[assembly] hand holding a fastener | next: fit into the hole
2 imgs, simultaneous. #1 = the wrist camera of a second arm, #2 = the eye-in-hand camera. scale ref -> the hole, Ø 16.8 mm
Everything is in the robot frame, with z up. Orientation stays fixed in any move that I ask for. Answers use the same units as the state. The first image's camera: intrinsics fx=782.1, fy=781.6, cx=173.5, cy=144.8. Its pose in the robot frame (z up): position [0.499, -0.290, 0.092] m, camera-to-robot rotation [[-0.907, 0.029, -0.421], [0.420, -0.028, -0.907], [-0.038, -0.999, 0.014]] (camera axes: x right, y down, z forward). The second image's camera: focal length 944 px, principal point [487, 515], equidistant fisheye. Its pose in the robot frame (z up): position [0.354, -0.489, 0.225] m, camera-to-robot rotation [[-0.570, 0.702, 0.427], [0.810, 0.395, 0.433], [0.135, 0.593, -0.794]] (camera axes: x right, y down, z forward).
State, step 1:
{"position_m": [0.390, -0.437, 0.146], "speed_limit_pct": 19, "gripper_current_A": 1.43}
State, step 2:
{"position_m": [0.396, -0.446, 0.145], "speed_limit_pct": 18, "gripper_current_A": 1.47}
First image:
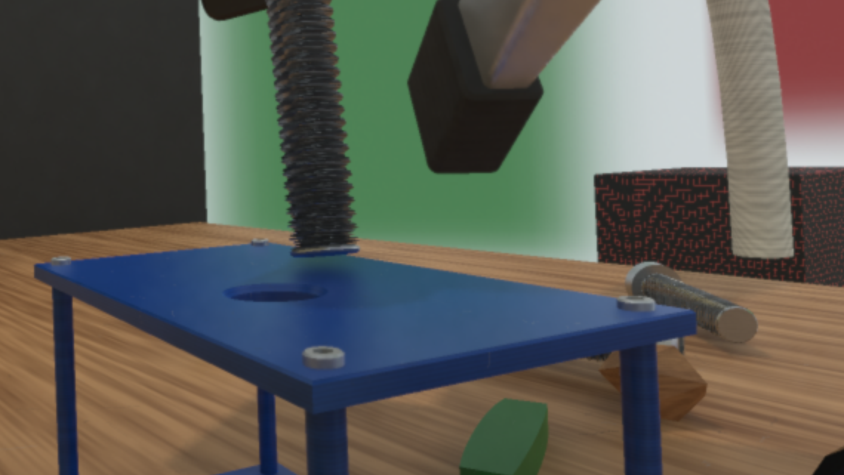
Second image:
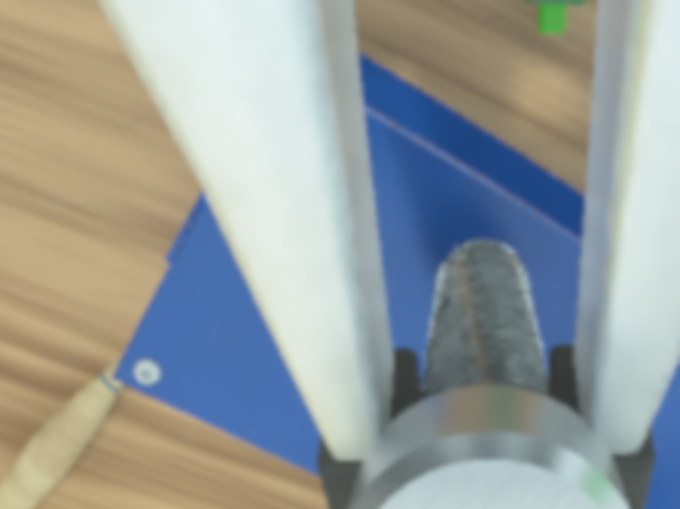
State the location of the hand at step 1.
[0.390, -0.437, 0.146]
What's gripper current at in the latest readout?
1.47 A
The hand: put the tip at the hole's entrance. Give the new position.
[0.422, -0.425, 0.142]
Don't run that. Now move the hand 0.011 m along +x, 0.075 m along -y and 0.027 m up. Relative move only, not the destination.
[0.011, -0.075, 0.027]
